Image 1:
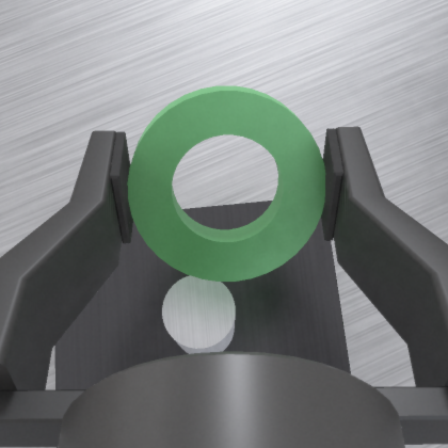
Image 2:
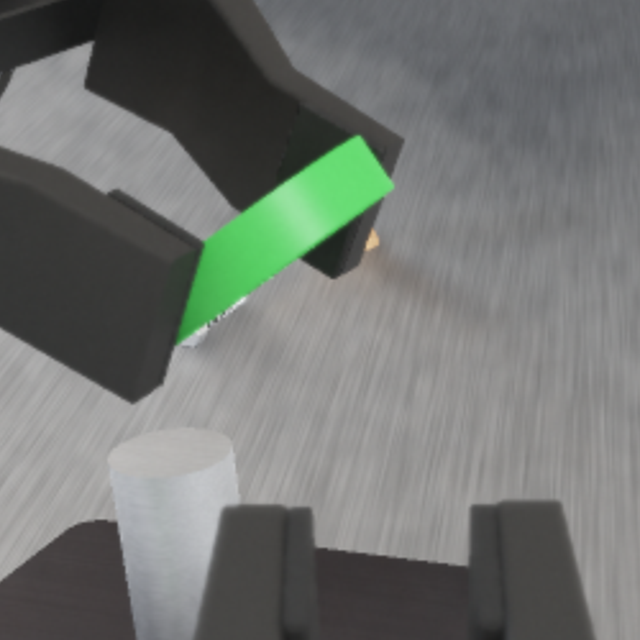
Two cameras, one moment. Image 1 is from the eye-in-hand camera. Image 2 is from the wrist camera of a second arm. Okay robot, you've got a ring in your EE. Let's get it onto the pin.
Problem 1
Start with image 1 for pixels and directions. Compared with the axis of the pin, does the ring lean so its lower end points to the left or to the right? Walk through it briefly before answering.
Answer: Lower end at (225, 179)
10 mm back along its center line: (227, 191)
If it were straight, that would be at (225, 166)
The difference has a component of 2.7 px to the right
At about 4.34 px/mm, that's 2.7 / 4.34 = 0.6 mm
Its top leans asin(0.6 / 10) = 3° that way, so its lower end points to the left
Final answer: left
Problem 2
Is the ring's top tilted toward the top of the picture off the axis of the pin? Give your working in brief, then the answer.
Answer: Lower end at (225, 179)
10 mm back along its center line: (227, 191)
If it were straight, that would be at (225, 166)
The difference has a component of 22.8 px toward the bottom of the picture
At about 4.13 px/mm, that's 22.8 / 4.13 = 5.5 mm
Its top leans asin(5.5 / 10) = 33° that way, so its lower end points toward the top of the picture
Final answer: no
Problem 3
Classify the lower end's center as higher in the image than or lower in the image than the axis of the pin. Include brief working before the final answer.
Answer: Lower end at (225, 179), pin at (198, 310)
Gap along the axis ≈ 33.5 mm
Pushed straight on, it lands at (226, 215)
Its miss has a component of 95.5 px toward the top of the picture
Scale that way ≈ 3.48 px/mm
Offset = 95.5 / 3.48 = 27.4 mm
Final answer: higher
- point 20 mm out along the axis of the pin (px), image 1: (195, 300)
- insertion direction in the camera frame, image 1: [0.02, 0.32, 0.95]
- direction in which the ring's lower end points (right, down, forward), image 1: [-0.04, -0.26, 0.97]
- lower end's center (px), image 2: (263, 282)
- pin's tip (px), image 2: (170, 452)
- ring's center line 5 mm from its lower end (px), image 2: (242, 254)
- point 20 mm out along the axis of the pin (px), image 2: (153, 335)
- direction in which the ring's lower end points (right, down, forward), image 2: [0.58, 0.80, 0.17]
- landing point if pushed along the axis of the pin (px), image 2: (287, 494)
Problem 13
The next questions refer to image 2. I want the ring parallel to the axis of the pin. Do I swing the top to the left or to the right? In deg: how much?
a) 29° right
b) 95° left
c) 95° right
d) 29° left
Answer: a
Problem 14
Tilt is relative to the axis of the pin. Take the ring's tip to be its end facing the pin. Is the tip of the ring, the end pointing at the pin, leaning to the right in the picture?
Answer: Yes
